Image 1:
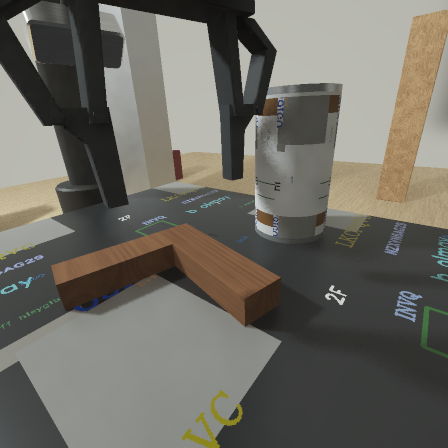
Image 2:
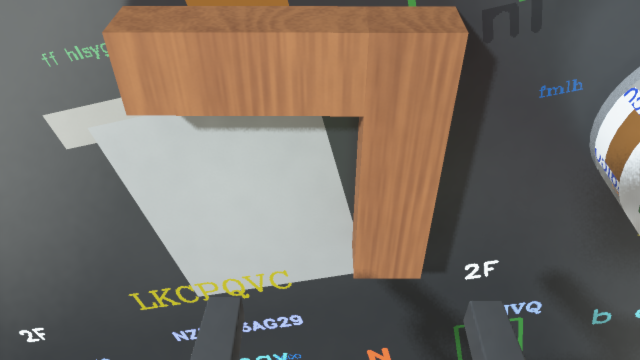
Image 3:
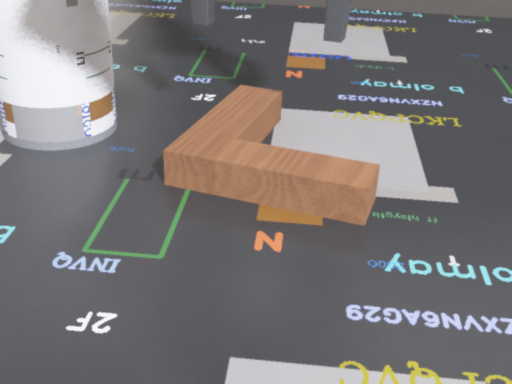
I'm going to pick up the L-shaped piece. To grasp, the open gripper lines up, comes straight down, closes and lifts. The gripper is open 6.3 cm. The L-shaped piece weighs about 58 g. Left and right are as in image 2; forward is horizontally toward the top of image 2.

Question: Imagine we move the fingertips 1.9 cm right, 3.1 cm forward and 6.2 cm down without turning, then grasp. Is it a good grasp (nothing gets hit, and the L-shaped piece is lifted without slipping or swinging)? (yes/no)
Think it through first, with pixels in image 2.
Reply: Open fingertips: (312, 99) and (500, 101)
Their height above the table: 0.6 cm
Way in: a finger hits the L-shaped piece at (311, 108).
Answer: no
